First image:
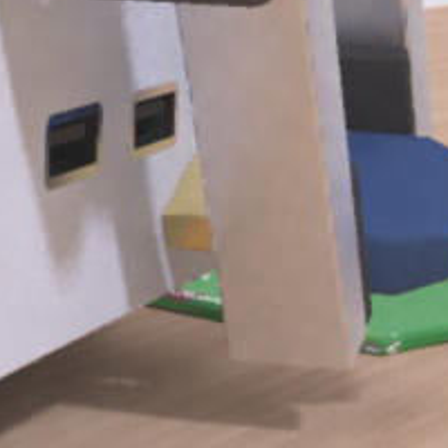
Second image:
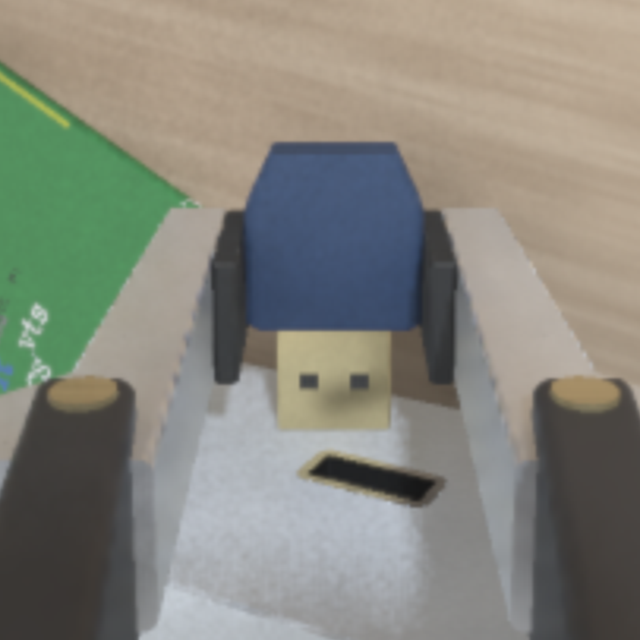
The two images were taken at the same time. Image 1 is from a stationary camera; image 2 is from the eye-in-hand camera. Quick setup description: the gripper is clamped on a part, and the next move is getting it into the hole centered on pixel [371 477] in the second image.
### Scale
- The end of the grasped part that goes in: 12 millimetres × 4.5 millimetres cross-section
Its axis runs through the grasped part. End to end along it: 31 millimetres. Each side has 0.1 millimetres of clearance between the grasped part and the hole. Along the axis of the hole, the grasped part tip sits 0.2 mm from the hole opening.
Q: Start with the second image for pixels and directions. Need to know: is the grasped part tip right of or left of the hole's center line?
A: Left
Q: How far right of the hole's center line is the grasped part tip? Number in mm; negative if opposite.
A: -3.9
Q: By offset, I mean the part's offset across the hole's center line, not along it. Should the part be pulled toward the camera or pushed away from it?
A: pulled
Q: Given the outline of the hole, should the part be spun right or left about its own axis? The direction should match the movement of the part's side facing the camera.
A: Left
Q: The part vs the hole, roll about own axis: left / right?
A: Right
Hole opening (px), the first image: (154, 119)
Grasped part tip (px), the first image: (181, 197)
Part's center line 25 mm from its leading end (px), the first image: (416, 215)
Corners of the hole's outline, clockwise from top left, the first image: (134, 102), (175, 90), (173, 136), (132, 150)
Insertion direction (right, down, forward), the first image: [-0.98, -0.05, 0.20]
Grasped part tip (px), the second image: (334, 421)
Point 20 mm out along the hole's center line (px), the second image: (373, 286)
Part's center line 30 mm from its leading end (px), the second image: (334, 153)
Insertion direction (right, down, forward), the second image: [0.00, 0.98, 0.20]
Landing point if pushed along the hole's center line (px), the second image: (334, 423)
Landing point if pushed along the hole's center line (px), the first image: (179, 197)
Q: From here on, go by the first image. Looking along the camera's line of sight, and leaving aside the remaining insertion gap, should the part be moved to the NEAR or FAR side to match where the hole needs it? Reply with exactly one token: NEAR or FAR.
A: NEAR
